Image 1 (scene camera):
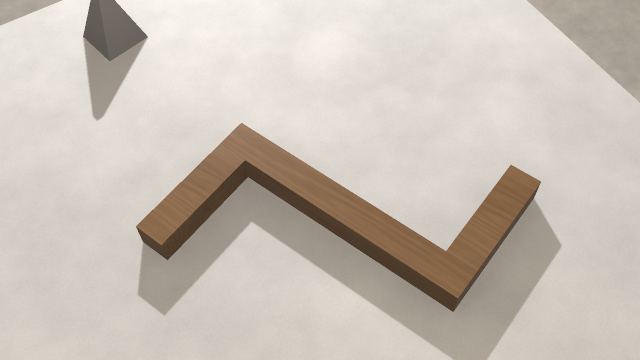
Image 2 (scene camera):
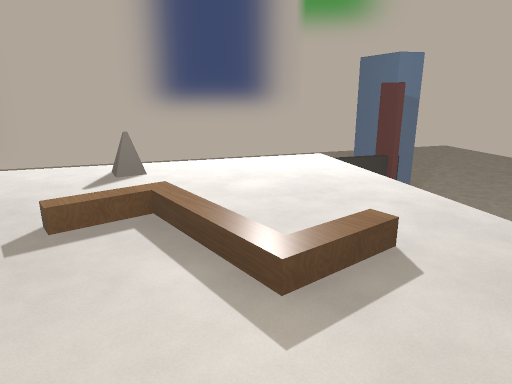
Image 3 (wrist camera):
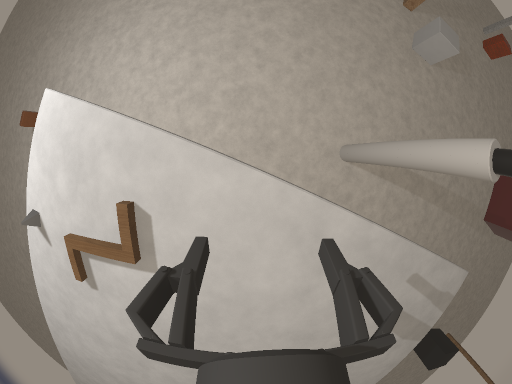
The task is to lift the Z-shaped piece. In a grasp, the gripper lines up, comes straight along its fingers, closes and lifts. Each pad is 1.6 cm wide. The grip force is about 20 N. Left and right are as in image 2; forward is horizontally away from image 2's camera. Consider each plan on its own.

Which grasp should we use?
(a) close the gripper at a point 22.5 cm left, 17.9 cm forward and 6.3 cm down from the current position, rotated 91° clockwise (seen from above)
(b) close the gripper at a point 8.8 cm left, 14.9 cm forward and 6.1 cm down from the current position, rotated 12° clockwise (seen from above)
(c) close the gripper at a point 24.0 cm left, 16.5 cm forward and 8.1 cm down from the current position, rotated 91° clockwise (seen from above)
(c)

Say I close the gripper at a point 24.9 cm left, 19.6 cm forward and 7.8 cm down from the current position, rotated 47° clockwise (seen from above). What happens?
It's held firmly, and lifts cleanly.

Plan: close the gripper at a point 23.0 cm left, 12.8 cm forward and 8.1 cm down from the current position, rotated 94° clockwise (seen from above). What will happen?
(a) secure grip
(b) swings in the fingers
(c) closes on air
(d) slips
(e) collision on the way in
e

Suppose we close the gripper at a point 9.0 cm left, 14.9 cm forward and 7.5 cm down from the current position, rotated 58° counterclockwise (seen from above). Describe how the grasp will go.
A finger catches its edge, and pushes it aside.

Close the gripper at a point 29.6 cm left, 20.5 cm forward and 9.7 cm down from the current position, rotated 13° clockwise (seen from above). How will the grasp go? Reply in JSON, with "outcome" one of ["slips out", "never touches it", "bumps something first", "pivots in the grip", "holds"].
{"outcome": "bumps something first"}

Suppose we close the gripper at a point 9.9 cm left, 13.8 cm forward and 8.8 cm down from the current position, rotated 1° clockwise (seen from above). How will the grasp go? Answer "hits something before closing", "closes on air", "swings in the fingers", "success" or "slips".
hits something before closing
